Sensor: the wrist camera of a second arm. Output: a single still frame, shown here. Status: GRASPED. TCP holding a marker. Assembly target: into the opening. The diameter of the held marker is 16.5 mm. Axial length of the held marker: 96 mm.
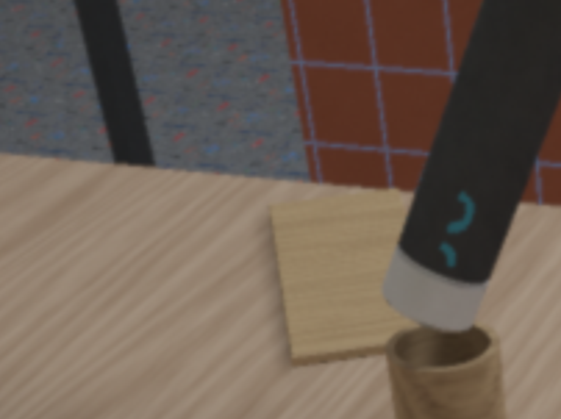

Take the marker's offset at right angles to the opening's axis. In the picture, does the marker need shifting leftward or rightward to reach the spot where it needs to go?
It needs shifting rightward.
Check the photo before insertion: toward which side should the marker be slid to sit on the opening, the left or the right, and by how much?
The right, 2 mm
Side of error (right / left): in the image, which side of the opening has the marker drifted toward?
Left
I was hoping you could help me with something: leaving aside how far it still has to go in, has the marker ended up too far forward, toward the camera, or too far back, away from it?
forward
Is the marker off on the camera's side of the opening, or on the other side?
the camera's side
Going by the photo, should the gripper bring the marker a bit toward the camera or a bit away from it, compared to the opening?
A bit away from the camera, 2 mm.
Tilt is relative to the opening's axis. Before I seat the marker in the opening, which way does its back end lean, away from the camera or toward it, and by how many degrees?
Away from the camera, by 3 degrees.
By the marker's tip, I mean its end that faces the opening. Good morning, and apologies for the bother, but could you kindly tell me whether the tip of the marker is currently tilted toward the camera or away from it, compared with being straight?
Toward
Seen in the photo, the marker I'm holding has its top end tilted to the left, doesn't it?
No
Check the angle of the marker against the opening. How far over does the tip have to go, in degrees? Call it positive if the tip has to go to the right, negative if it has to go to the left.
+26°
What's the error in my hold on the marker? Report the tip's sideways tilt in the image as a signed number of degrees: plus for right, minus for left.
-26°
